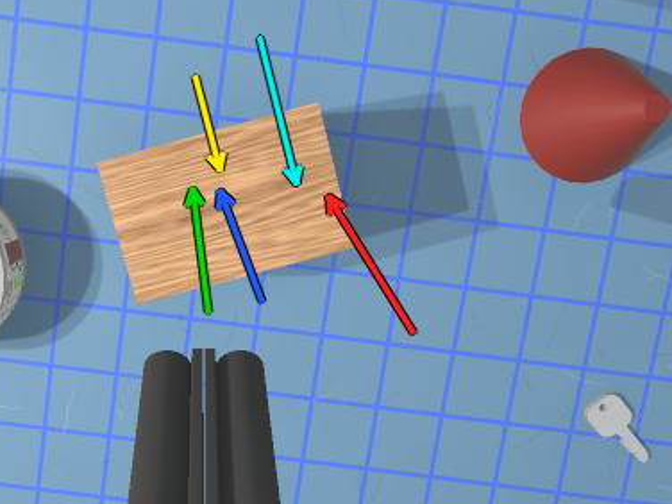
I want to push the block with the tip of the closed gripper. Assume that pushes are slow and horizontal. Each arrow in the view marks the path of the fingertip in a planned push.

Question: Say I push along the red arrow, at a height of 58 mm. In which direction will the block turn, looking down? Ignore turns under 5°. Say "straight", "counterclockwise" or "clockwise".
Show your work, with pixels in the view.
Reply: The push goes from (412, 332) to (328, 197).
In the view, it goes mostly up.
The center of mass is at (223, 199). Projected to the push's height, it's at (225, 203).
The push's line passes right of the center of mass.
Pushing up, right of the center of mass, turns it counterclockwise.
Answer: counterclockwise
